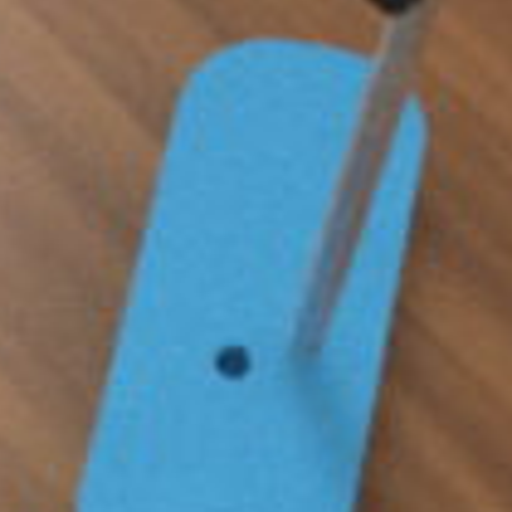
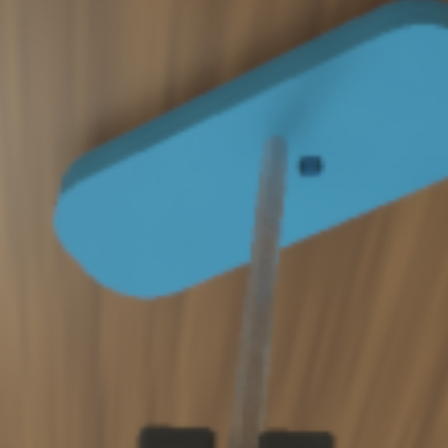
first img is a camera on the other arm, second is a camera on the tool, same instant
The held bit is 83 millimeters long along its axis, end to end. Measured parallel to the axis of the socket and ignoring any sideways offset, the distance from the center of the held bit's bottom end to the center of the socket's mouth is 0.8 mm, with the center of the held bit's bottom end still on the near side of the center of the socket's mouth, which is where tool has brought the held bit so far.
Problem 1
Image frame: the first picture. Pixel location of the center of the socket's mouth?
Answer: [233, 362]
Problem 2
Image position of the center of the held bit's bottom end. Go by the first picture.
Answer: [301, 351]
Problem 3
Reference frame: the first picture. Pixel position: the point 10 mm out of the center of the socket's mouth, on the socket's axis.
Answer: [245, 303]
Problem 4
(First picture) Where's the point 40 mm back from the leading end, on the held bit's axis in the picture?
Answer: [396, 66]
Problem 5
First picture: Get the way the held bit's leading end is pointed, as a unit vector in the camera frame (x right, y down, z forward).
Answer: [-0.05, 0.42, 0.91]
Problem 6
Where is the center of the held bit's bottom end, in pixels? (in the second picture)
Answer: [276, 144]
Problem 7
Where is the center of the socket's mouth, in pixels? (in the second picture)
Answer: [311, 166]
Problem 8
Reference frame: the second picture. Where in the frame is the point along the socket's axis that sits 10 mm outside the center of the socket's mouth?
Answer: [312, 211]
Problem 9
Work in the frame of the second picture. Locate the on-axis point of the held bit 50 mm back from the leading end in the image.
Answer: [248, 415]
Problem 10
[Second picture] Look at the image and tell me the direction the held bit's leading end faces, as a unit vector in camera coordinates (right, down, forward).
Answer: [0.05, -0.73, 0.68]
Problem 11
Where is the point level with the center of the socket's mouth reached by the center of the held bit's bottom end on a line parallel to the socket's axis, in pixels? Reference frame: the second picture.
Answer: [276, 141]
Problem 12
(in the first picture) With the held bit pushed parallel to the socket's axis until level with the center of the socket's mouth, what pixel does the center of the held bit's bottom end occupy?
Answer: [300, 356]
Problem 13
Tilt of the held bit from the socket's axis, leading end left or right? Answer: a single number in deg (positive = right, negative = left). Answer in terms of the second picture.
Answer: 4
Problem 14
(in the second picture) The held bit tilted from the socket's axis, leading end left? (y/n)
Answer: no
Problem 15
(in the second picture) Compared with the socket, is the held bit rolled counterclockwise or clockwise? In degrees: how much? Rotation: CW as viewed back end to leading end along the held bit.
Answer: Can't tell exactly from this view: probably between 20 degrees clockwise and 14 degrees counterclockwise. A closer look or another angle would help.
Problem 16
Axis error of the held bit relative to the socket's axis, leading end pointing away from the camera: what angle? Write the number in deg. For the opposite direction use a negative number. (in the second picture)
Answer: 1
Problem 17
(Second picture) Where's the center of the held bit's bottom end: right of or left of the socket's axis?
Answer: left
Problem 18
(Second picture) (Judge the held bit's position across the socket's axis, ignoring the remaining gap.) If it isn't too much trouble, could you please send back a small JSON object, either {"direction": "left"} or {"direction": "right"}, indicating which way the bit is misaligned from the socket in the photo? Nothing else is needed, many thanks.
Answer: {"direction": "left"}
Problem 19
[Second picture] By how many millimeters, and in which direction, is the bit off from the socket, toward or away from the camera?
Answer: 4.5 mm toward the camera
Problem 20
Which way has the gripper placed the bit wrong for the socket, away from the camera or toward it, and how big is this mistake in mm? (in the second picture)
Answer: Toward the camera, 4.5 mm.
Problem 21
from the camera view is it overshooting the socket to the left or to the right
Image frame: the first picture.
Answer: to the right
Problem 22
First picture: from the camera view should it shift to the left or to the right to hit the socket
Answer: to the left
